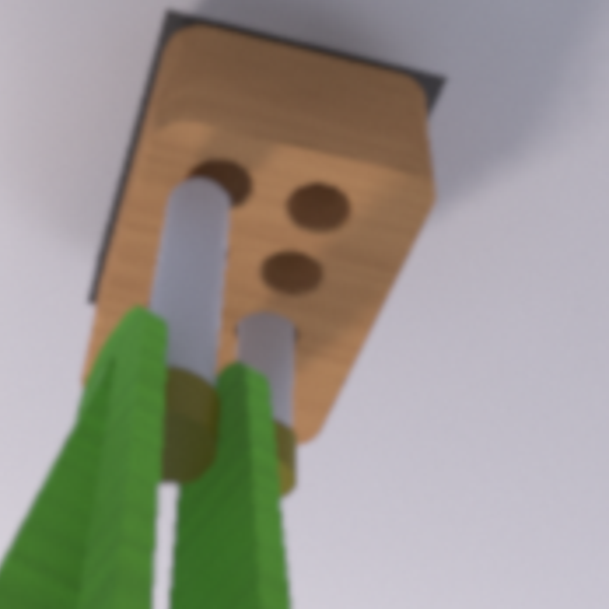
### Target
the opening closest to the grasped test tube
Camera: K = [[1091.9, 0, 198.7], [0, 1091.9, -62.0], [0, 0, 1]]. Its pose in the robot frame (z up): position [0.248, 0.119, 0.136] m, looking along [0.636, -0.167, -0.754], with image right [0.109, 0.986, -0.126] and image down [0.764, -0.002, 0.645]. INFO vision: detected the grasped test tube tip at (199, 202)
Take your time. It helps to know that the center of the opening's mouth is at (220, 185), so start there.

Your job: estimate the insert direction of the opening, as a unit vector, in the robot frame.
[0.14, -0.05, -0.99]
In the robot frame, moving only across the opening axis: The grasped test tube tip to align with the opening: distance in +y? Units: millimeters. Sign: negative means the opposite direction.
3.4
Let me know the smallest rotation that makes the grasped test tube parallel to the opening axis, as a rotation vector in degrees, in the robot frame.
[2, 10, 0]
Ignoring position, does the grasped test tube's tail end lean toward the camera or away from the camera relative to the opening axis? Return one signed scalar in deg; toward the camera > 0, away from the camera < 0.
10
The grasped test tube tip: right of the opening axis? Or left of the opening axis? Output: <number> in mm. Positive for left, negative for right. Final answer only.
3.1
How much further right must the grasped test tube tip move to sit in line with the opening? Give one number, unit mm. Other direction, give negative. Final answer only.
3.1
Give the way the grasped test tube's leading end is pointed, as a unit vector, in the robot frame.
[0.30, -0.07, -0.95]
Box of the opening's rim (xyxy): [187, 160, 253, 209]
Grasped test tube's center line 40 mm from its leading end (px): (174, 387)
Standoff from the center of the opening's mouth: 2.2 mm
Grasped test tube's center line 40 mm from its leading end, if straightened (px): (171, 423)
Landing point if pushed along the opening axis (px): (200, 192)
